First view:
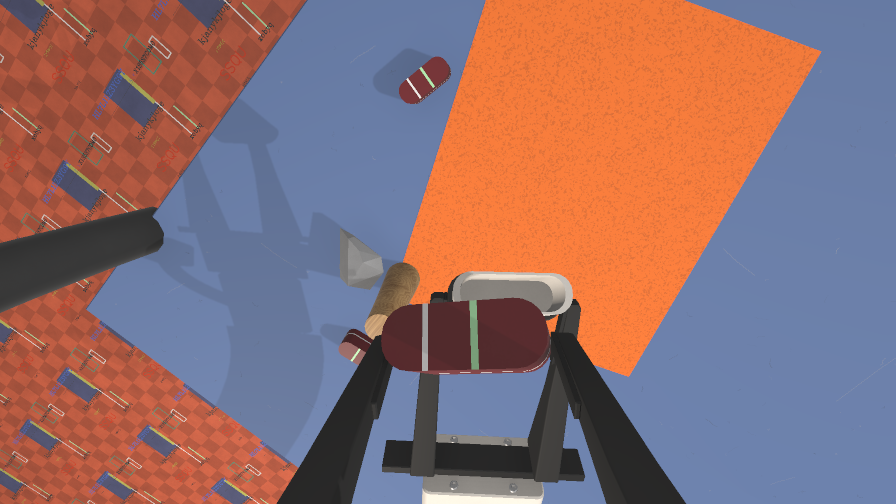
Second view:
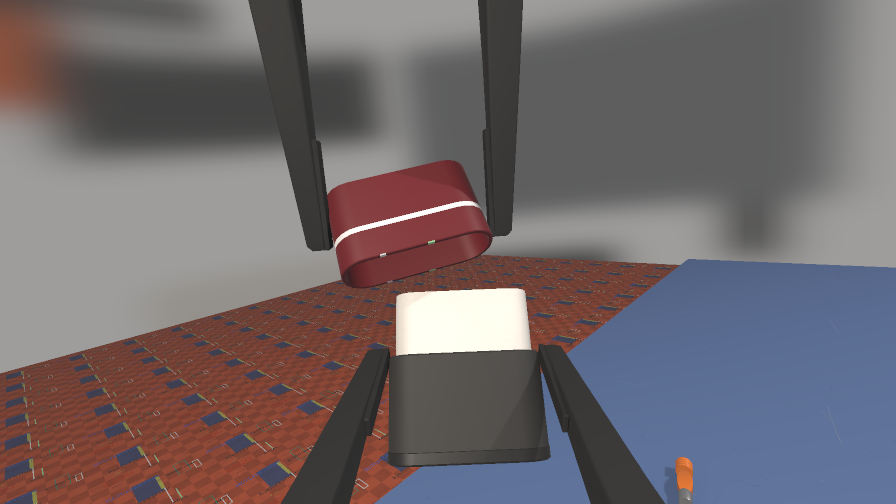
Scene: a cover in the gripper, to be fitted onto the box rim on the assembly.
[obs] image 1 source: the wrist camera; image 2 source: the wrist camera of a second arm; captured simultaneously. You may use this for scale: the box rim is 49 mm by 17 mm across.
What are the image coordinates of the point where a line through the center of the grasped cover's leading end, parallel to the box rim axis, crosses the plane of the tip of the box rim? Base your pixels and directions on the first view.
[478, 344]

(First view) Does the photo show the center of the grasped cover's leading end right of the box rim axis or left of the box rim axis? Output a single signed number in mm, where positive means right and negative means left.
-14.4

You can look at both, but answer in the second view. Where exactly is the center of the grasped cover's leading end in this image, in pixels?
[419, 260]

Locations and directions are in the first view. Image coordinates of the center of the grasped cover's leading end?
[479, 344]

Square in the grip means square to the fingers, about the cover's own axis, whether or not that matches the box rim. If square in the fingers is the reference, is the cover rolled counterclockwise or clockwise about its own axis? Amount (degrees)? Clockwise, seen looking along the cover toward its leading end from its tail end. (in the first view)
0°

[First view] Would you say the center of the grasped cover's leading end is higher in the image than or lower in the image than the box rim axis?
lower

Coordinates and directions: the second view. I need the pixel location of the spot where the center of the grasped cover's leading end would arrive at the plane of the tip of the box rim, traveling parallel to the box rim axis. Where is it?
[420, 282]

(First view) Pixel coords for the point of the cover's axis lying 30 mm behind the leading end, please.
[461, 335]

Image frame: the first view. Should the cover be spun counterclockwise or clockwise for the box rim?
Clockwise

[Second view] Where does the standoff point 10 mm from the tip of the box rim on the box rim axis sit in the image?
[459, 271]

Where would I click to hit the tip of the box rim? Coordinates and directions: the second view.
[460, 295]

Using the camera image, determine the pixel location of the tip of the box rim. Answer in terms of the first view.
[512, 292]

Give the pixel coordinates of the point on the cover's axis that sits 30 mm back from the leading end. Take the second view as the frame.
[398, 192]

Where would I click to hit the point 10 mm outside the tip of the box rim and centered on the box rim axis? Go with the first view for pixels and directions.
[516, 290]

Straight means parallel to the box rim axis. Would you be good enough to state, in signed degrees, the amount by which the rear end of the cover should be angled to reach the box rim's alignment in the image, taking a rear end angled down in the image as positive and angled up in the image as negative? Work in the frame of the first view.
+8°

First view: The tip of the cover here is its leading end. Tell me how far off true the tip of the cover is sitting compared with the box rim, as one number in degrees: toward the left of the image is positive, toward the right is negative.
-15°

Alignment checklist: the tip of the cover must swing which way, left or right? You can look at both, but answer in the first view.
left

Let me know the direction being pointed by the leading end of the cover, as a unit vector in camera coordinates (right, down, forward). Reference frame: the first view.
[0.26, 0.31, 0.91]

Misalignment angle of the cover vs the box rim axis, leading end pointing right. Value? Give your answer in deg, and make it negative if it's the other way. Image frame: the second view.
15

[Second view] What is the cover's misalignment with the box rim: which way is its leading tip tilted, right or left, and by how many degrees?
Right, 15 degrees
